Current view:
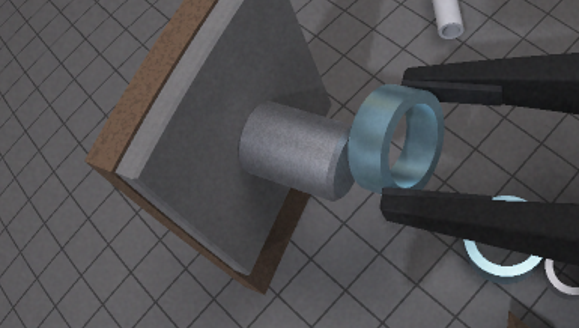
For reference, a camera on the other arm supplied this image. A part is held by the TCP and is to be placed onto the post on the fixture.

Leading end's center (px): (382, 137)
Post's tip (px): (349, 165)
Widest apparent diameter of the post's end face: 69 px
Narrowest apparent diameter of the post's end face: 23 px
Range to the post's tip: 18.9 cm
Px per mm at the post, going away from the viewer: 1.1
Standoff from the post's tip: 5 mm
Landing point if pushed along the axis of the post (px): (367, 133)
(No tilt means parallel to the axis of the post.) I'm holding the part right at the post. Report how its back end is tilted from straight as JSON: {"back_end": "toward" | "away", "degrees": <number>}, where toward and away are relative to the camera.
{"back_end": "toward", "degrees": 17}
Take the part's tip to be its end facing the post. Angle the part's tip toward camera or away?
toward
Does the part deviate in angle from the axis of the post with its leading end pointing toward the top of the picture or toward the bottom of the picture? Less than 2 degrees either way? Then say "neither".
neither
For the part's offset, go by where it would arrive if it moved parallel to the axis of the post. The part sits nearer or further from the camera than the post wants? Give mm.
Further, 8 mm.
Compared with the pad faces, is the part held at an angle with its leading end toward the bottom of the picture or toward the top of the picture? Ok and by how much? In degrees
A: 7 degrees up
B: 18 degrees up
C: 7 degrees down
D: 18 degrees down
B
